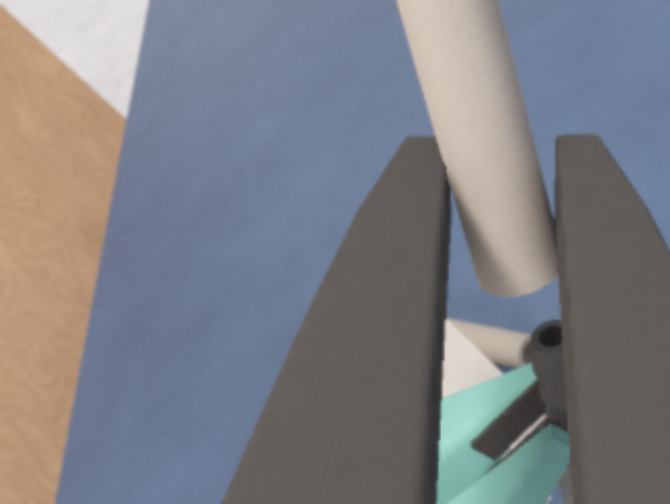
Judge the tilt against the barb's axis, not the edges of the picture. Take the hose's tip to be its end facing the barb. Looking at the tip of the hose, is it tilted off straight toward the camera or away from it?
Toward
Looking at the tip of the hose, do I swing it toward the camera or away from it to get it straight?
Away
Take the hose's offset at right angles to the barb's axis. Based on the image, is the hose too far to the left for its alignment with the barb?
Yes
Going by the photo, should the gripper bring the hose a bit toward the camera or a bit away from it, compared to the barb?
A bit away from the camera, 1.2 mm.
